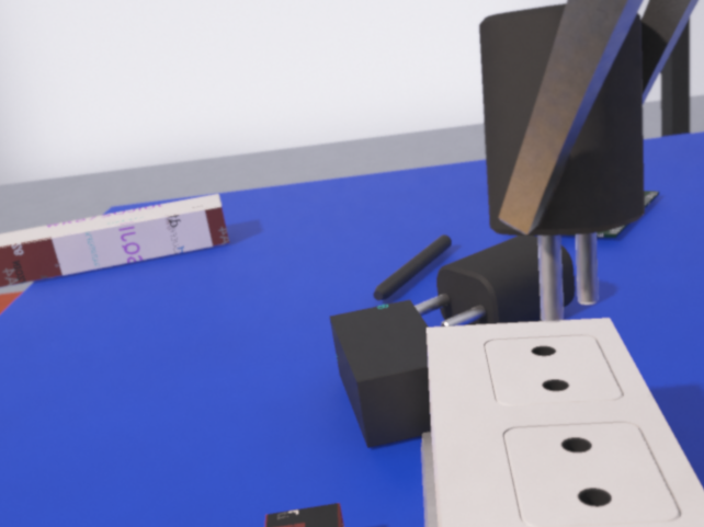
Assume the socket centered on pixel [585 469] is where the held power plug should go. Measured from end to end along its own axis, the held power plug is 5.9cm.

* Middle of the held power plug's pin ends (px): [571, 311]
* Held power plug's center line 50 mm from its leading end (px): [561, 61]
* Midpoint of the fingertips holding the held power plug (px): [563, 183]
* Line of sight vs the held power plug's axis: 79°
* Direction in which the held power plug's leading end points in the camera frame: [0.07, 0.98, 0.20]
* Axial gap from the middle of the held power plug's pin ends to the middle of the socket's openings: 25.8 mm
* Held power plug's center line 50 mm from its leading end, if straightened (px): [576, 62]
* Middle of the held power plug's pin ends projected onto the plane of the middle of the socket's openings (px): [568, 420]
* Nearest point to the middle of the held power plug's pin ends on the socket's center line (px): [588, 352]
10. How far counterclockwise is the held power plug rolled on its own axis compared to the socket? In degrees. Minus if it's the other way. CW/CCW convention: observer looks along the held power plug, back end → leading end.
-32
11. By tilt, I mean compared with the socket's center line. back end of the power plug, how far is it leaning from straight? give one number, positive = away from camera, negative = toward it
+11°
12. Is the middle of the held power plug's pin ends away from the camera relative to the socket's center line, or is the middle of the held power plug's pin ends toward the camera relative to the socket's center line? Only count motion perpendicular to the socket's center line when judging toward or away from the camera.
Away
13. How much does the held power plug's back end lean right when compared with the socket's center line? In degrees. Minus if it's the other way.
-3
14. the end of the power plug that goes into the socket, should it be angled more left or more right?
left
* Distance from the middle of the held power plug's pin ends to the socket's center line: 19.7 mm
